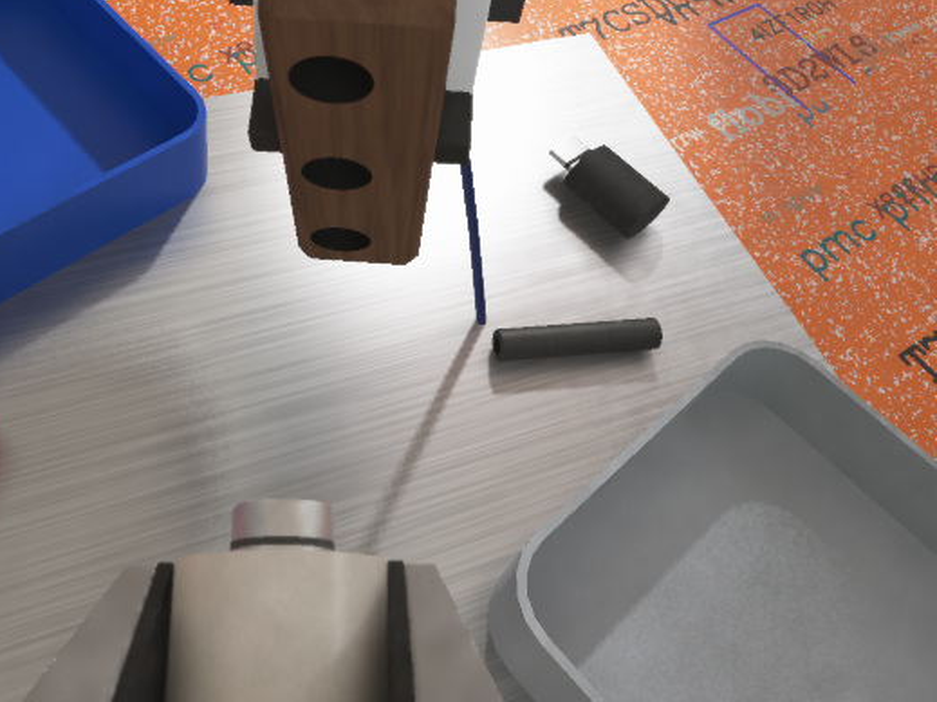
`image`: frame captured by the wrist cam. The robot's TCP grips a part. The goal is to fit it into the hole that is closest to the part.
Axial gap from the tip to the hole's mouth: 65.5 mm
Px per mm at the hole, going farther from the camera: 3.5
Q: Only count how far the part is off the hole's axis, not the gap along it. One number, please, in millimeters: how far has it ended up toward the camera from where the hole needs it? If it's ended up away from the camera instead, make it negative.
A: +3.3 mm
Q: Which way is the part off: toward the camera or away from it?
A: Toward the camera, 3.3 mm.
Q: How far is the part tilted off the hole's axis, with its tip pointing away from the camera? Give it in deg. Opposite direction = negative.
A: 4
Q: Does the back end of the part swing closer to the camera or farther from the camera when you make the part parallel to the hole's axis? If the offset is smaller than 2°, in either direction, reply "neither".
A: Farther
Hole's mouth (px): (331, 80)
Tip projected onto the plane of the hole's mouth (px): (330, 69)
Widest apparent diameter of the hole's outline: 87 px
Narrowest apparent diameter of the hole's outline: 47 px
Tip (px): (283, 507)
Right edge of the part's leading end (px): (331, 507)
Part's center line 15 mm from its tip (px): (280, 634)
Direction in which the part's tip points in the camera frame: [-0.01, -0.91, 0.41]
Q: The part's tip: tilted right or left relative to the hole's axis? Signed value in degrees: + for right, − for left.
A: -5
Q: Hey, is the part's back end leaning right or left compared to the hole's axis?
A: Right
